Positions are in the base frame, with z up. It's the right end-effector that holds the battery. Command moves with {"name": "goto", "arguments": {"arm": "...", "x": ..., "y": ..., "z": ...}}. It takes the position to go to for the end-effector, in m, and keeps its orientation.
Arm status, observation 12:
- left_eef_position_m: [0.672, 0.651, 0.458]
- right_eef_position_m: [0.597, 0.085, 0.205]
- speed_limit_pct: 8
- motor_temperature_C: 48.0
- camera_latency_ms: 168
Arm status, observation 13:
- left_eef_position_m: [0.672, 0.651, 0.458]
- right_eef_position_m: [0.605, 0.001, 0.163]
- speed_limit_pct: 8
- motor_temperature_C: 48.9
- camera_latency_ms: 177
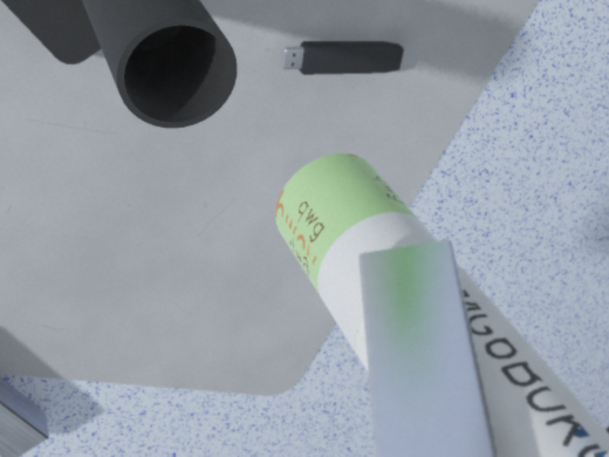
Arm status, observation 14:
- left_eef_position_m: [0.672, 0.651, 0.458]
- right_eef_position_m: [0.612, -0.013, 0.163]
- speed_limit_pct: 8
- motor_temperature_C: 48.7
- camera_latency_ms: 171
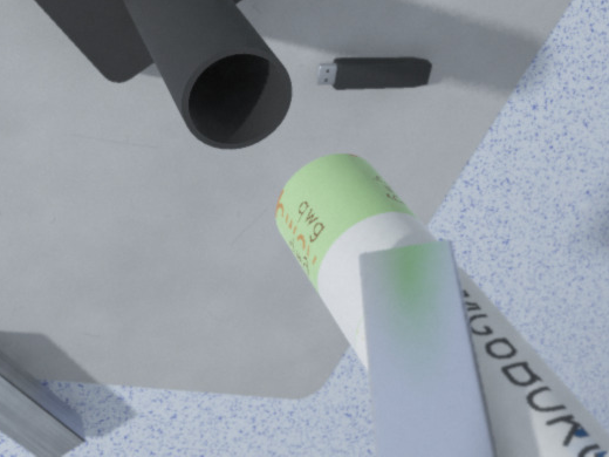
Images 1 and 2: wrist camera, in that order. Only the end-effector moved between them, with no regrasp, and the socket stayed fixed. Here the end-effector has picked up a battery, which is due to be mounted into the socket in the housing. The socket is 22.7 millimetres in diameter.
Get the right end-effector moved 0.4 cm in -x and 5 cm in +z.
{"name": "goto", "arguments": {"arm": "right", "x": 0.608, "y": -0.013, "z": 0.213}}

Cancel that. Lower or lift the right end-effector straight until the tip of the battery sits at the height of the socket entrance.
{"name": "goto", "arguments": {"arm": "right", "x": 0.612, "y": -0.013, "z": 0.120}}
